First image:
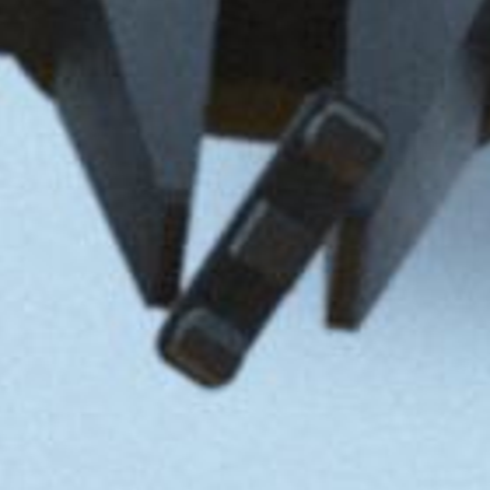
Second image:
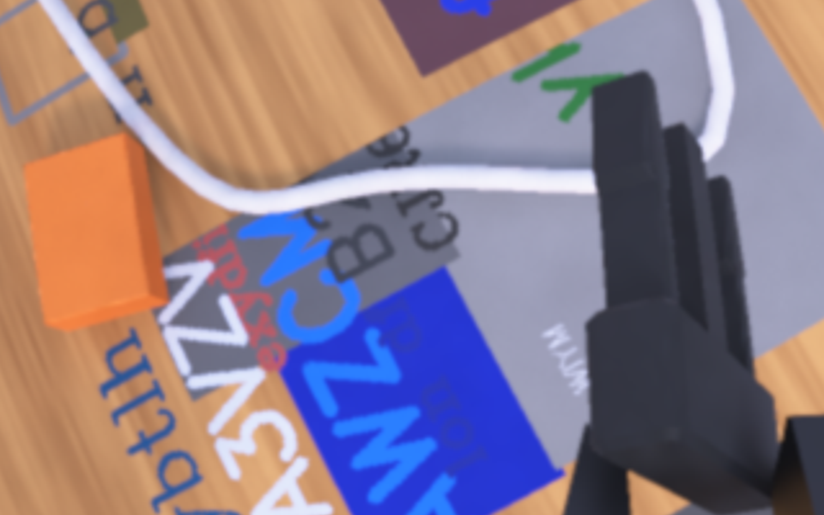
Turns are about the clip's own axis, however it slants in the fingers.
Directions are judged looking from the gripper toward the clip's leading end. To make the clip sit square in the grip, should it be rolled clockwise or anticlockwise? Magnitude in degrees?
26.9° clockwise

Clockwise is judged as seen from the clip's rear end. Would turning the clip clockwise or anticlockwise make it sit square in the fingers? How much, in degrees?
26.9° clockwise

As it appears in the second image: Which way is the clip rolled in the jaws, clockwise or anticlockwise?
Anticlockwise

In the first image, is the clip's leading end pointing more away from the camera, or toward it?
Toward
